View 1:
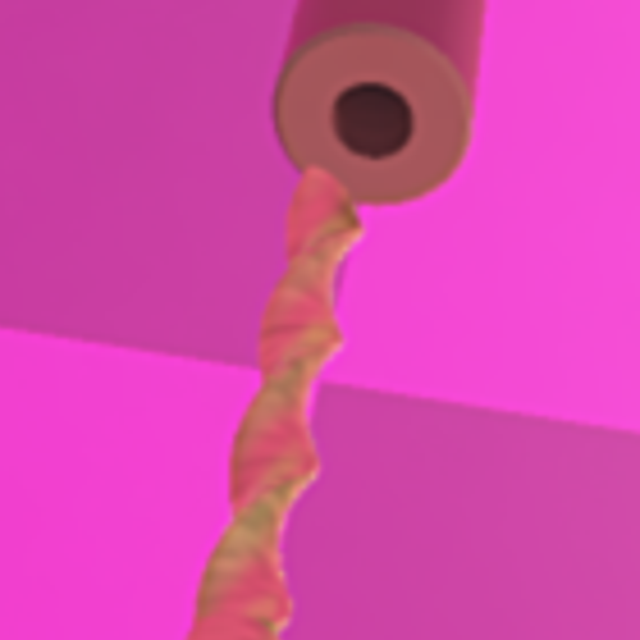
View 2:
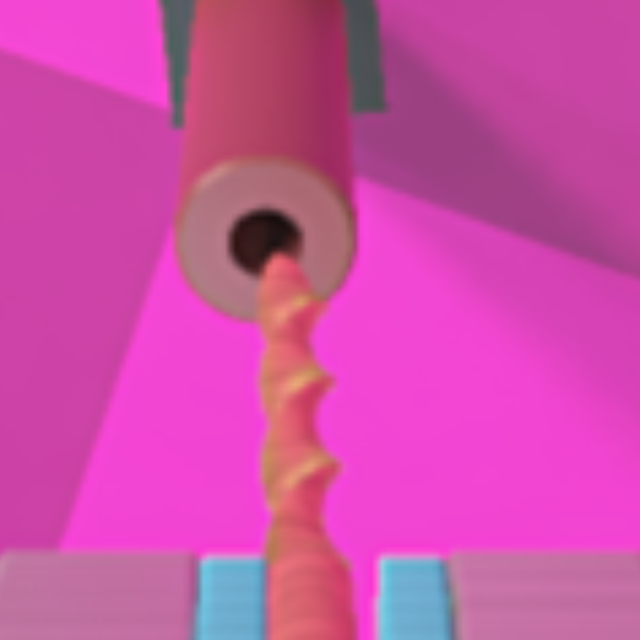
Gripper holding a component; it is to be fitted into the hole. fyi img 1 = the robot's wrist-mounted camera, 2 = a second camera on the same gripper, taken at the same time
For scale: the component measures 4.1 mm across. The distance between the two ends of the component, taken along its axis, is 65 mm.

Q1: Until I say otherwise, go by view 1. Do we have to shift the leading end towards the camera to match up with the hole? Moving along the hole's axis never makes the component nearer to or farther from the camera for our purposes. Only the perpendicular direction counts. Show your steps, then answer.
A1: View 1: leading end at (331, 197), hole at (372, 121)
View 2: leading end at (292, 284), hole at (265, 243)
Let g be the gap along the axis, d the offset away from view 1's camera, and s the offset to the right in view 1
s ≈ -1.4 mm
In view 1 it looks 4.3 mm out along the axis: 0.46 g + 0.89 d + 0.01 s = 4.3
In view 2 it looks 2.3 mm out along the axis: 0.39 g - 0.89 d - 0.24 s = 2.3
Solving: g = 7.4 mm, d = 1.0 mm
Final answer: yes
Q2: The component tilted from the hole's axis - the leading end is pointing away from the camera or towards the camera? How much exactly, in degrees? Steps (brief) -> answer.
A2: If it were straight, the component would be seen about 29° from end-on
It's seen about 31° from end-on
Its rear end leans 31 - 29 = 2° away from the camera, so its leading end points towards the camera
Final answer: towards, 2°
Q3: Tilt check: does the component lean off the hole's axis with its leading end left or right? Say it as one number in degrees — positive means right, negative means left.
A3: 0
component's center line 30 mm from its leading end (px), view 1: (254, 556)
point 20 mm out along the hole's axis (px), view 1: (337, 312)
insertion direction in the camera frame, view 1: [-0.02, -0.63, 0.77]
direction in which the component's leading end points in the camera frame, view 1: [0.00, -0.65, 0.76]
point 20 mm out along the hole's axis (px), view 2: (262, 391)
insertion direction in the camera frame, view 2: [0.00, -0.32, 0.95]
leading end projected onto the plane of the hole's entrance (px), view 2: (292, 234)
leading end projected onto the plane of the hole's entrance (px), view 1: (344, 131)
